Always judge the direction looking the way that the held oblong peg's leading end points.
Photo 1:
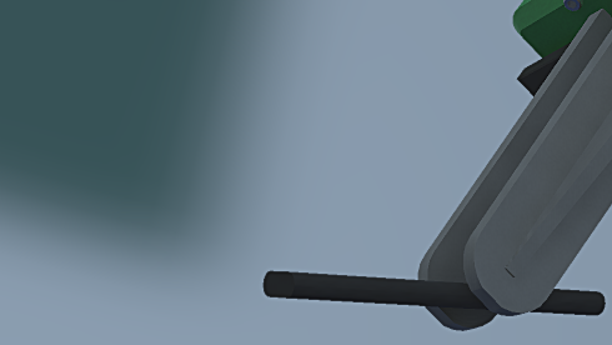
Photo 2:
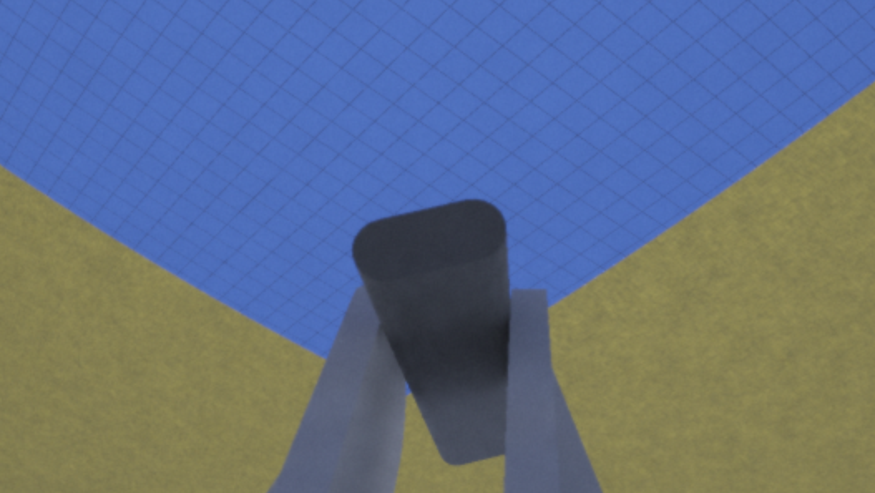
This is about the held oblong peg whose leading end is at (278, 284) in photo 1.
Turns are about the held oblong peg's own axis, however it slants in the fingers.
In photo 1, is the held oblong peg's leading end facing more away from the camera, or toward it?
toward
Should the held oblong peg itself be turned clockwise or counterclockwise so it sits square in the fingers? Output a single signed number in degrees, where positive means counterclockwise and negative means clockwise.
-15.1
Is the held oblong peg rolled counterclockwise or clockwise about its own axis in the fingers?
counterclockwise
